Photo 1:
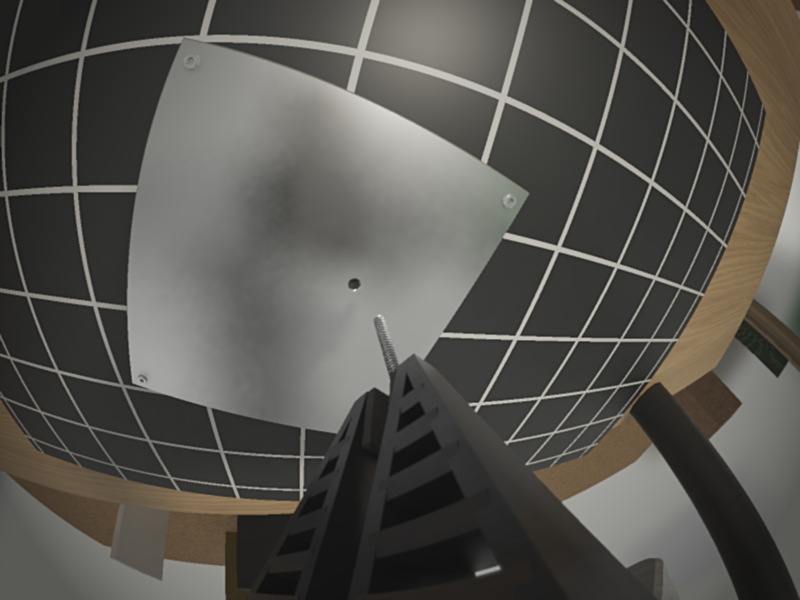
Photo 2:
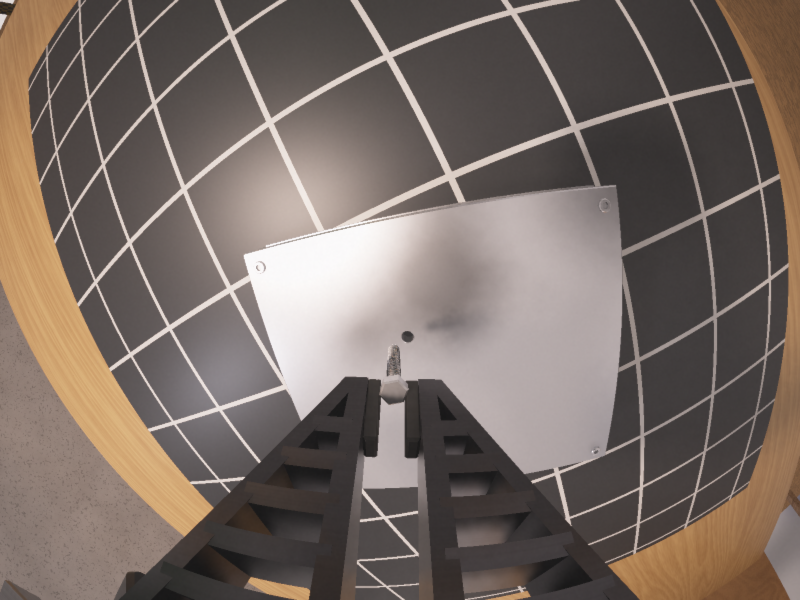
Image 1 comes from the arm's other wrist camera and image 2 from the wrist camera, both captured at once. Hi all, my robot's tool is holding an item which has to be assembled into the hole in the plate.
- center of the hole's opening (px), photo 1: (354, 284)
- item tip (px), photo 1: (378, 318)
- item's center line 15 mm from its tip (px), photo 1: (393, 368)
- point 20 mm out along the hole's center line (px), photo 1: (363, 326)
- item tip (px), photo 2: (393, 349)
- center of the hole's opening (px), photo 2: (407, 337)
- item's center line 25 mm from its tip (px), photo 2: (393, 391)
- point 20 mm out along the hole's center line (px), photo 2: (400, 370)
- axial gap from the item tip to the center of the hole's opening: 17 mm
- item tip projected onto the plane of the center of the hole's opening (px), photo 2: (401, 325)
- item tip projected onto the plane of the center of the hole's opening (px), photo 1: (369, 285)
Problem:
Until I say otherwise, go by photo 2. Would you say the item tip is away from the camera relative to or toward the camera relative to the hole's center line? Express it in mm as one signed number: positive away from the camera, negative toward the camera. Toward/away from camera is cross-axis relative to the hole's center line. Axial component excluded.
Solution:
-3
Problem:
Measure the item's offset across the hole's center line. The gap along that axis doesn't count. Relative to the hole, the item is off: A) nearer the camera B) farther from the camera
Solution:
A
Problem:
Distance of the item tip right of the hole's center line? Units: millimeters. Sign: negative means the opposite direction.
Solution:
-3
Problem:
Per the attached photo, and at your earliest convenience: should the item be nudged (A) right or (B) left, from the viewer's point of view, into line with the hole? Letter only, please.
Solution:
A
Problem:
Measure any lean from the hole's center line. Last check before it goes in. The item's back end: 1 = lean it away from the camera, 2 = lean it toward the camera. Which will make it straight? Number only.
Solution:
1
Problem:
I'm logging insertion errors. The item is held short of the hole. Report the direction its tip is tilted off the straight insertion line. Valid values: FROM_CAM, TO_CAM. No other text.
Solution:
FROM_CAM
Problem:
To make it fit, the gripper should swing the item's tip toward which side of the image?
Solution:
Right
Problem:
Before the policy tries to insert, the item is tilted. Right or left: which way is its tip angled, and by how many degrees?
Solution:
Left, 5 degrees
